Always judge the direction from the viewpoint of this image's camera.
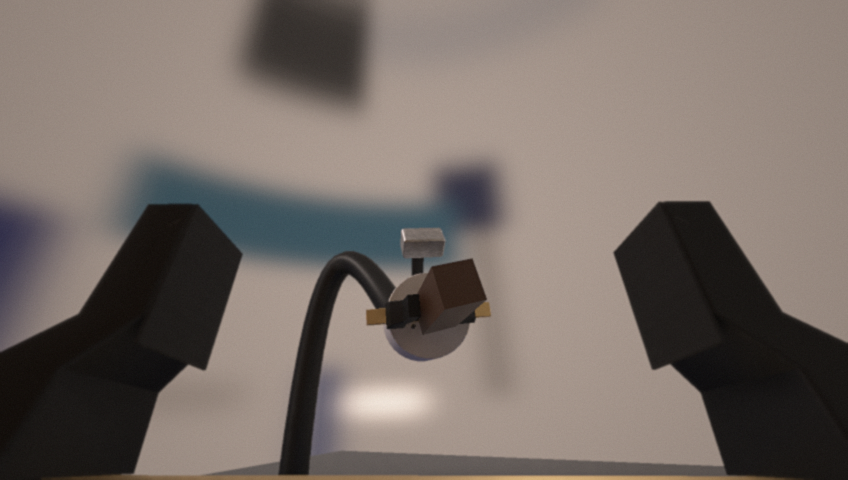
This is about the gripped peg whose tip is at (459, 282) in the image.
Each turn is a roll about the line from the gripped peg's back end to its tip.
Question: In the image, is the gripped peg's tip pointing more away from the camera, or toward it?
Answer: Toward
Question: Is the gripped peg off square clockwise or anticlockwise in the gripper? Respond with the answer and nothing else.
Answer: Anticlockwise
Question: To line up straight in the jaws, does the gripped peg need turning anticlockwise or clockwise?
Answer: Clockwise
